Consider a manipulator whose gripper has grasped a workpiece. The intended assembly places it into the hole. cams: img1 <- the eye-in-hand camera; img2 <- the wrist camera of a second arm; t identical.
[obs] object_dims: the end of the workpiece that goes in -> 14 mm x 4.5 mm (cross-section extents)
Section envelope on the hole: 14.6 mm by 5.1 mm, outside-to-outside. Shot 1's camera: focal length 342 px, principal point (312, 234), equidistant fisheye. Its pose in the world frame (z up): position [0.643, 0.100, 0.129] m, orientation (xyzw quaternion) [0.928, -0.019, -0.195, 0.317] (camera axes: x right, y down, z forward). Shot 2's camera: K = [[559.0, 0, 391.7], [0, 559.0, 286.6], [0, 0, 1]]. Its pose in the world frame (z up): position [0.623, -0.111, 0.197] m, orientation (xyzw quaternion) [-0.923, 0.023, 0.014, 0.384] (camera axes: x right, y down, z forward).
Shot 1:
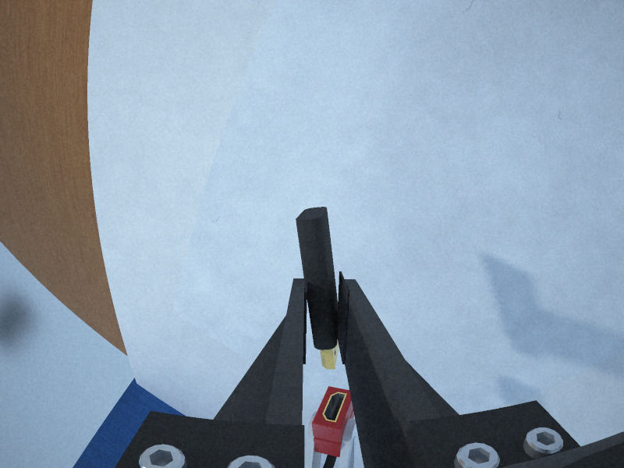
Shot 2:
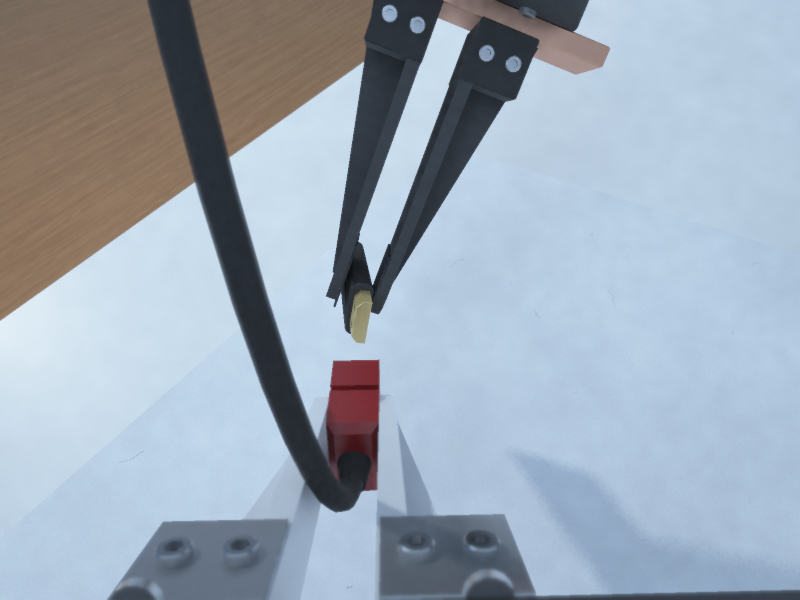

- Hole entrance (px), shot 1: (334, 406)
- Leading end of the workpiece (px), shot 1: (330, 357)
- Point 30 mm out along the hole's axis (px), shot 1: (332, 352)
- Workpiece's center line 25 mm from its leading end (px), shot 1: (322, 292)
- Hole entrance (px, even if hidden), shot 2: (358, 391)
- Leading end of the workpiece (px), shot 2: (361, 323)
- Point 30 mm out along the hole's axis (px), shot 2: (361, 327)
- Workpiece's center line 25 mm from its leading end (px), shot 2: (355, 289)
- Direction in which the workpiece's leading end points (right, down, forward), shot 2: [0.13, 0.40, -0.91]
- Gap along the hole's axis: 29.1 mm
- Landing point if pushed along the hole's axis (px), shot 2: (357, 385)
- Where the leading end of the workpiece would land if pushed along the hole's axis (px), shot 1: (332, 409)
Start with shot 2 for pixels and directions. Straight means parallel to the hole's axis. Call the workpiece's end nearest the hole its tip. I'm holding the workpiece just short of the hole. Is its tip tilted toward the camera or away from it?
Toward the camera.
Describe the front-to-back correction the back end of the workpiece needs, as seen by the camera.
Leaning toward the camera
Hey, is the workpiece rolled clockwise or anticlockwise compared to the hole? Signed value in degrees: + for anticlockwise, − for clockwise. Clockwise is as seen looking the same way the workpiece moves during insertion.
11
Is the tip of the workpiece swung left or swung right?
It's swung right.
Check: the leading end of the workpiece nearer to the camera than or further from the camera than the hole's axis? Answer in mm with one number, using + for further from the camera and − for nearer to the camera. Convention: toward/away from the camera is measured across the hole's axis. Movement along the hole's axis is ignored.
-2.0
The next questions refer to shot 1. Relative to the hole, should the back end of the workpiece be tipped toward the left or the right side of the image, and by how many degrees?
Toward the right side, 4 degrees
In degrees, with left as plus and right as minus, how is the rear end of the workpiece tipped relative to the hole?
+4°
